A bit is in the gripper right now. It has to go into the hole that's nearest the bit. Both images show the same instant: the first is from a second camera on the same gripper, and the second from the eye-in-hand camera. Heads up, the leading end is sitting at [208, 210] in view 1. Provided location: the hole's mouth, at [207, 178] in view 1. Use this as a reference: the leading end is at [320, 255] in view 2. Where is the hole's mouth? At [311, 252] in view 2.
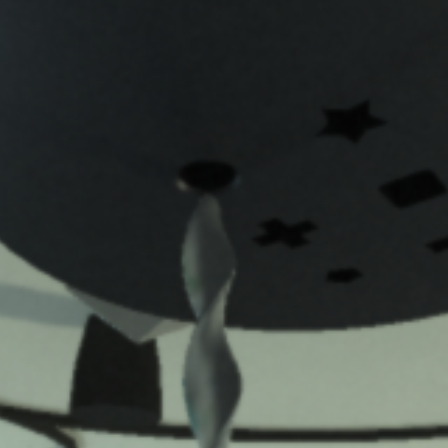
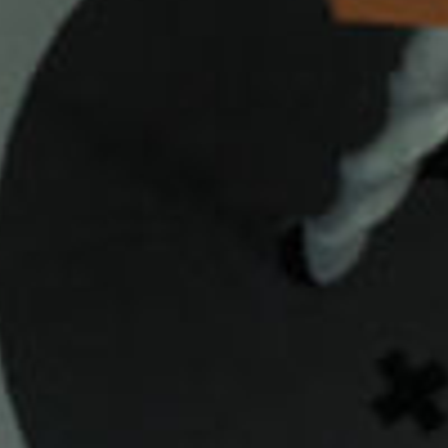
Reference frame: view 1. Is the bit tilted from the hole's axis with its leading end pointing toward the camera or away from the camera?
away

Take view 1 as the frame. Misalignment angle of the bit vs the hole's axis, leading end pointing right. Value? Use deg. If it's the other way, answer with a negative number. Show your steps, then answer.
Leading end at [208, 210]
20 mm back along its center line: [211, 359]
If it were straight, that would be at [207, 370]
The difference has a component of 3.9 px right
At about 9.47 px/mm, that's 3.9 / 9.47 = 0.4 mm
Its tail end leans asin(0.4 / 20) = 1° that way, so its leading end points left
Final answer: -1

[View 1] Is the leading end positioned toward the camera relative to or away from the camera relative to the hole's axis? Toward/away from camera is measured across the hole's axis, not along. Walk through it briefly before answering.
View 1: leading end at [208, 210], hole at [207, 178]
View 2: leading end at [320, 255], hole at [311, 252]
Let g be the gap along the axis, d the offset away from view 1's camera, and s the offset to the right in view 1
s ≈ 0.1 mm
In view 1 it looks 3.8 mm out along the axis: 0.85 g + 0.53 d = 3.8
In view 2 it looks 0.4 mm out along the axis: 0.29 g - 0.67 d + 0.69 s = 0.4
Solving: g = 3.8 mm, d = 1.1 mm
Final answer: away
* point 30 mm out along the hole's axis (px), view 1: [207, 423]
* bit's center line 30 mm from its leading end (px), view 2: [405, 127]
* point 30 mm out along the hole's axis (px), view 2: [387, 180]
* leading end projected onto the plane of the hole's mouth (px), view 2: [312, 262]
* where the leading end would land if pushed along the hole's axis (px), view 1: [208, 183]
